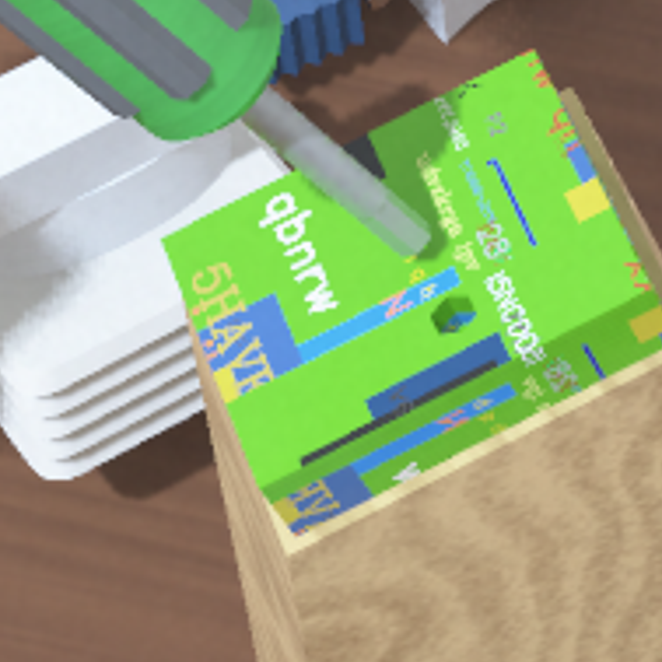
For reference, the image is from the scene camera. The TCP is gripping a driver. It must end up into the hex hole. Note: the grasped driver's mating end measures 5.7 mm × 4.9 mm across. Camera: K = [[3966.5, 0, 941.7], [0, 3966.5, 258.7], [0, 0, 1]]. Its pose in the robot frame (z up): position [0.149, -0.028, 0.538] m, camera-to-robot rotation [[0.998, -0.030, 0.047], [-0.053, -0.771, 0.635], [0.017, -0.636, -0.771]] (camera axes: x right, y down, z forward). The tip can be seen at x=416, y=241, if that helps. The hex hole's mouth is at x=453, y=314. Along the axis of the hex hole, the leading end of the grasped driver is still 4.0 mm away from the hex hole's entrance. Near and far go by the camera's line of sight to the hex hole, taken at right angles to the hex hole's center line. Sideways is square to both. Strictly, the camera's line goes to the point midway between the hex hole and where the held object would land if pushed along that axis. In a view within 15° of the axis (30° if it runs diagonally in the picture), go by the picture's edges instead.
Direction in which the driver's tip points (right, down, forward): [0.52, 0.51, 0.68]
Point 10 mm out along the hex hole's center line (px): x=427, y=274
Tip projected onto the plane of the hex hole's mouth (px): x=426, y=257

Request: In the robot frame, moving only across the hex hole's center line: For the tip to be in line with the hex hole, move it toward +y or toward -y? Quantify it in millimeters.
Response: -y, 9.9 mm

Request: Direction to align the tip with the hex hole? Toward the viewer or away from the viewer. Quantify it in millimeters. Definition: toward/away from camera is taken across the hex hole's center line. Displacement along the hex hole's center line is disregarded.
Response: Toward, 10.5 mm

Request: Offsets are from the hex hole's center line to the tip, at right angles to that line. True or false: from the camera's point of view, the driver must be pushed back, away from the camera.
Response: False

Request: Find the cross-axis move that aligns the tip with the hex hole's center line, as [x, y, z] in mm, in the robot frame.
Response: [3.8, -9.9, 0.0]

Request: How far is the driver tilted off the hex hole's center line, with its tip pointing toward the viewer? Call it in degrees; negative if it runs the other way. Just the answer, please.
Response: 12

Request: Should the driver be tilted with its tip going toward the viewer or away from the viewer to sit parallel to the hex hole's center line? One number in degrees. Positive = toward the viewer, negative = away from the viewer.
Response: -12

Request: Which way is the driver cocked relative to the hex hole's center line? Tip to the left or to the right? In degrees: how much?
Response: Right, 14°

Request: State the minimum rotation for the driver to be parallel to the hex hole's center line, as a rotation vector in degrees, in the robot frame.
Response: [4, 17, 3]

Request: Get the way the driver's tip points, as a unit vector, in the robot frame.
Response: [0.53, 0.01, -0.85]

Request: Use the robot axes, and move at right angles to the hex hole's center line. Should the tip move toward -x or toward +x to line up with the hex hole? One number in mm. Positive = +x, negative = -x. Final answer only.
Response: 3.8
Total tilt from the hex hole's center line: 18°
